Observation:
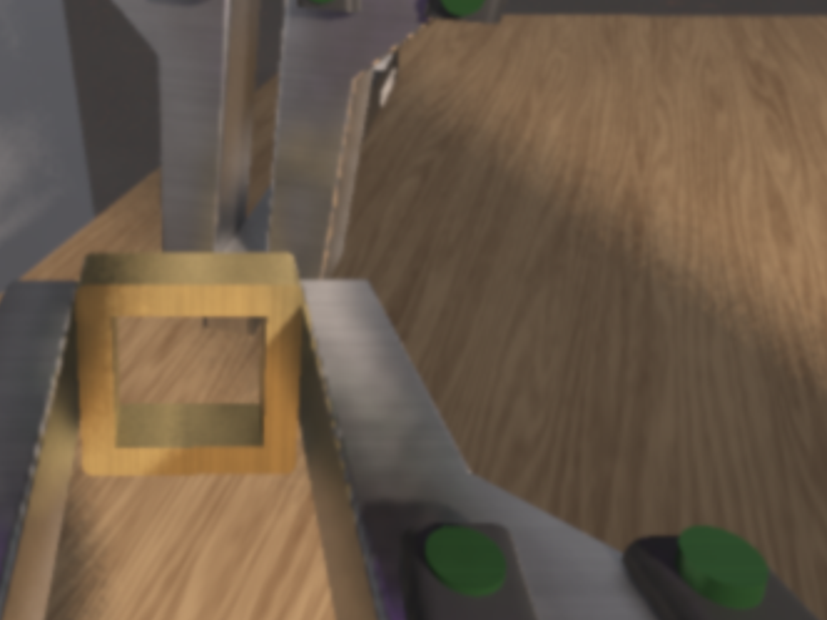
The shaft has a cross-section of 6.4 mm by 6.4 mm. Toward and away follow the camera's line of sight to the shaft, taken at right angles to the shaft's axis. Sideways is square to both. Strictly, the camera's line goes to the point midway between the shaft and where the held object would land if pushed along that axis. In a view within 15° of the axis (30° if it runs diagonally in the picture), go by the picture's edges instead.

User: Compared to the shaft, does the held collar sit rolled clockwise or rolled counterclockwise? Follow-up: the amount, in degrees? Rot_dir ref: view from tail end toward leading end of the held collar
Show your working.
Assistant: Across its leading end, its midline runs from [87, 343] to [291, 342]
Matched to the shaft, that would run from [87, 343] to [291, 342]
So it's rolled about 0°
Answer: 0°
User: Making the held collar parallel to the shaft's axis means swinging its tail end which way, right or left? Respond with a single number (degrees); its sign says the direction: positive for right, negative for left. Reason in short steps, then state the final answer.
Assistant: Leading end at [189, 343]
10 mm back along its center line: [189, 402]
If it were straight, that would be at [153, 398]
The difference has a component of 32.2 px right
At about 10.45 px/mm, that's 32.2 / 10.45 = 3.1 mm
Its tail end leans asin(3.1 / 10) = 18° that way, so its leading end points left
Answer: -18
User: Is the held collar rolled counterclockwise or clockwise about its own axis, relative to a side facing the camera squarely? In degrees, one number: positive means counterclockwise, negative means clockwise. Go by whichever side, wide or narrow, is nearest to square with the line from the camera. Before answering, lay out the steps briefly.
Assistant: Across its leading end, its midline runs from [87, 343] to [291, 342]
Square to the camera, that would run from [87, 343] to [291, 342]
So it's rolled about 0°
Answer: 0
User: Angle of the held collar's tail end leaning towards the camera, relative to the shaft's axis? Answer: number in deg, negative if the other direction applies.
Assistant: 10
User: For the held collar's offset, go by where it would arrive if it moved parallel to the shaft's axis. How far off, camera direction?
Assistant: 2.7 mm too close to the camera.
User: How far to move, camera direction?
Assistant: 2.7 mm away from the camera.
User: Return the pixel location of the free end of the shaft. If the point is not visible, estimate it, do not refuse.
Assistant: [226, 311]
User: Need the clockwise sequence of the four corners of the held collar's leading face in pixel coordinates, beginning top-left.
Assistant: [83, 251], [294, 250], [288, 429], [90, 430]
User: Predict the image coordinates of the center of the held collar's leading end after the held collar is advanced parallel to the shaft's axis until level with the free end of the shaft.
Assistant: [224, 288]
